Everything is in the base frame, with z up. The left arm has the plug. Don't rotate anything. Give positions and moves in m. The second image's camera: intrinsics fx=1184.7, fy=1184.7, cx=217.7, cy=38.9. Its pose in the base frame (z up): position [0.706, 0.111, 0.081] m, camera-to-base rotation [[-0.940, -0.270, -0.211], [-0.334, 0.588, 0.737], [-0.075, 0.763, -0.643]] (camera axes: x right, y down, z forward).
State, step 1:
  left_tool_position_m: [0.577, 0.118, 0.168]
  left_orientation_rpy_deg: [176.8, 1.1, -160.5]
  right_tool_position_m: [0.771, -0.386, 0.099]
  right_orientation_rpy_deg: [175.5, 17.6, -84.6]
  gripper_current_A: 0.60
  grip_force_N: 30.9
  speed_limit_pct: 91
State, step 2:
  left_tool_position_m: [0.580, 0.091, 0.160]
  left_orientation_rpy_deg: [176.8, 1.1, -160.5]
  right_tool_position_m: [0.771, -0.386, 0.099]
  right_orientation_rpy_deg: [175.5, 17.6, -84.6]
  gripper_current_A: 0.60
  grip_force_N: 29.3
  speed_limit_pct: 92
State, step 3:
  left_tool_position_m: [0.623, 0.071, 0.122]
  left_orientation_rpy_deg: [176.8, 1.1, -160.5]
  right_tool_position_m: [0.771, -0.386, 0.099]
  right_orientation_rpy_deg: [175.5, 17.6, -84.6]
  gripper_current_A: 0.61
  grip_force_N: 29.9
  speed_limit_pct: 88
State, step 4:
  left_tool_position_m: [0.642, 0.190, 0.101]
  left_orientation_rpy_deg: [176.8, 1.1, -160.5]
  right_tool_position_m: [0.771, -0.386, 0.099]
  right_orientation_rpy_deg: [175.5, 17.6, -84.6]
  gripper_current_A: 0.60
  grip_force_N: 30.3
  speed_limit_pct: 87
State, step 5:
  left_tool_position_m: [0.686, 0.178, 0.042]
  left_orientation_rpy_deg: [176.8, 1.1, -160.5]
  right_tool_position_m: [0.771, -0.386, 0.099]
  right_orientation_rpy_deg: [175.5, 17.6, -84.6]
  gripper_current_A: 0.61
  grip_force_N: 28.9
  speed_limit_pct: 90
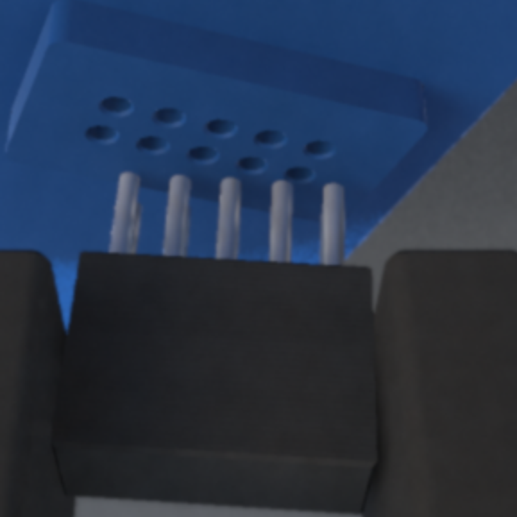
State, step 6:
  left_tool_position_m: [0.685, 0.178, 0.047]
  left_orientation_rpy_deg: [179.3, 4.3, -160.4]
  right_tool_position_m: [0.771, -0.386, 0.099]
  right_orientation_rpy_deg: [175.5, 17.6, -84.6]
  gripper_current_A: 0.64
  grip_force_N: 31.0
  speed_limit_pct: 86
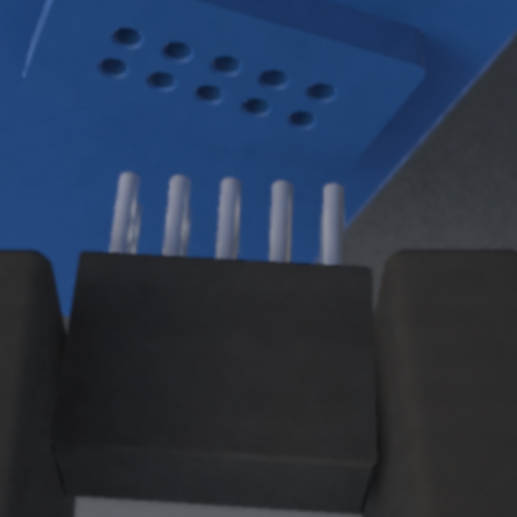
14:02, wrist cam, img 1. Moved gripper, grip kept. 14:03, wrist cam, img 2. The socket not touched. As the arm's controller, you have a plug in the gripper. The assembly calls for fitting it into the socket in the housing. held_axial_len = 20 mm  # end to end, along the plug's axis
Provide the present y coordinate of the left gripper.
0.178
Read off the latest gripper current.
0.64 A
